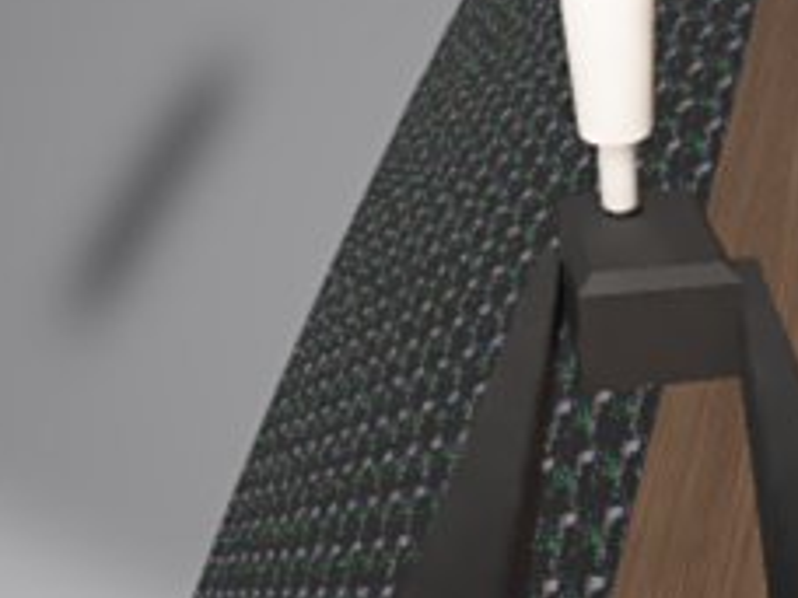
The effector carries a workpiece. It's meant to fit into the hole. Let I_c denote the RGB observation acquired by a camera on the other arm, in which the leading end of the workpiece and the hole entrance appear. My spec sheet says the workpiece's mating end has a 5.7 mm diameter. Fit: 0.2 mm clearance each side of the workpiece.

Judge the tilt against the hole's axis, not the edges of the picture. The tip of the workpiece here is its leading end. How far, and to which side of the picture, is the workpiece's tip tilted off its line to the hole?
2° to the right
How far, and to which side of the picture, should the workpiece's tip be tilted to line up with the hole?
2° to the left
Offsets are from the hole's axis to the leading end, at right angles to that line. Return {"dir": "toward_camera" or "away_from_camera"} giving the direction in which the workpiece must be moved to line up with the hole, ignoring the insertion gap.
{"dir": "toward_camera"}
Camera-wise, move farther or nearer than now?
Nearer
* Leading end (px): (619, 202)
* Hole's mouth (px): (625, 210)
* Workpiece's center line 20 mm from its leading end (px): (612, 88)
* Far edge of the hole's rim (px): (625, 202)
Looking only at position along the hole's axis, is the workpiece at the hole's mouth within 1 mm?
Yes
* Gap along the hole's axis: 0.5 mm
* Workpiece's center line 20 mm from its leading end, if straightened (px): (618, 81)
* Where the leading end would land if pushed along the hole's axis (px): (619, 204)
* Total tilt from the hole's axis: 8 degrees
